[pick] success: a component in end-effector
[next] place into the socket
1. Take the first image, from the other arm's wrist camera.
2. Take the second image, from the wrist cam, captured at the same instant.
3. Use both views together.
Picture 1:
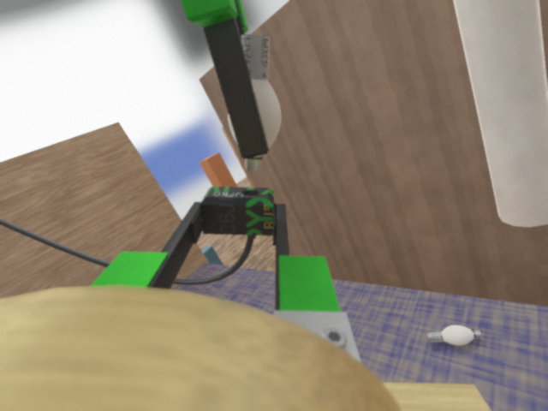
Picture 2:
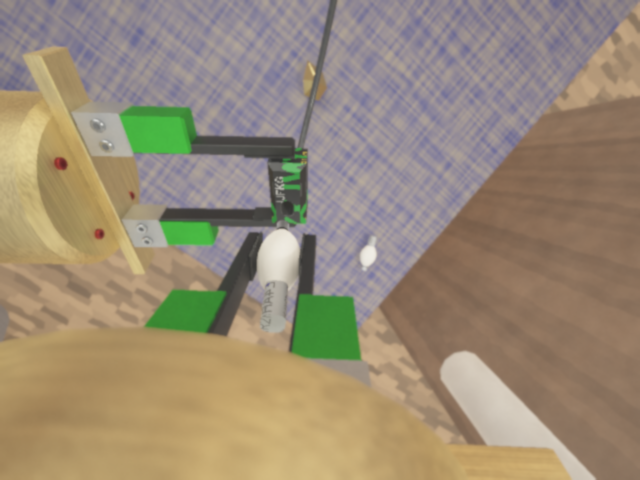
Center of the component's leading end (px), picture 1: (253, 169)
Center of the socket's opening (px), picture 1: (251, 192)
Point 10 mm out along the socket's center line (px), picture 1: (250, 170)
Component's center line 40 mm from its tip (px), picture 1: (255, 59)
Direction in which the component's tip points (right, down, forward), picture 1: [-0.04, 0.91, 0.41]
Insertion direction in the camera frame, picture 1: [-0.03, 0.89, 0.46]
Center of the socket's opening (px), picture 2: (287, 208)
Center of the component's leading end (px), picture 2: (282, 226)
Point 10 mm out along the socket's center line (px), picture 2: (285, 222)
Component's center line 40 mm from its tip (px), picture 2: (274, 305)
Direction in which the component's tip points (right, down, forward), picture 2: [-0.02, -0.66, 0.75]
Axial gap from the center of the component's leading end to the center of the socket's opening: 0.011 m
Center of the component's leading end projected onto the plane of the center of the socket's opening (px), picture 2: (285, 211)
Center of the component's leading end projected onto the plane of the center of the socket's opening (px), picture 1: (254, 193)
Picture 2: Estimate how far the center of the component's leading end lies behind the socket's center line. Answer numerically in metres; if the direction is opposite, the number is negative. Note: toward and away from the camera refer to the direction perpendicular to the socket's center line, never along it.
0.002
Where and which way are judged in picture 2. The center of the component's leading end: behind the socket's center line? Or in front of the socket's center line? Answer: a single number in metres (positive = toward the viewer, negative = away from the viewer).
-0.002
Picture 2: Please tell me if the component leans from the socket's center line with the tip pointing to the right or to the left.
Left
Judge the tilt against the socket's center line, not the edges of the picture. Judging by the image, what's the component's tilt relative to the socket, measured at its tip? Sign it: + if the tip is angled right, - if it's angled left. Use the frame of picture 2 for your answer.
-3°
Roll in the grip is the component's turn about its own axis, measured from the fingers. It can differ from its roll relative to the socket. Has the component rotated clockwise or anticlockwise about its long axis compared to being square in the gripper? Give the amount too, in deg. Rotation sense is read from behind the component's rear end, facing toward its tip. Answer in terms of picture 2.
Clockwise, 10 deg
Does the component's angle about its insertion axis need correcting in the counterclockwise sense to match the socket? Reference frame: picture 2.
Yes.
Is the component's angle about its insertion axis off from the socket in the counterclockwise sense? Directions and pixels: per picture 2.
No.
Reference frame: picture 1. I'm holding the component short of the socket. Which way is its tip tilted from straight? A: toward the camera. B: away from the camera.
A
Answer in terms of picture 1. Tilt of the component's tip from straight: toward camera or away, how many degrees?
Toward, 3°
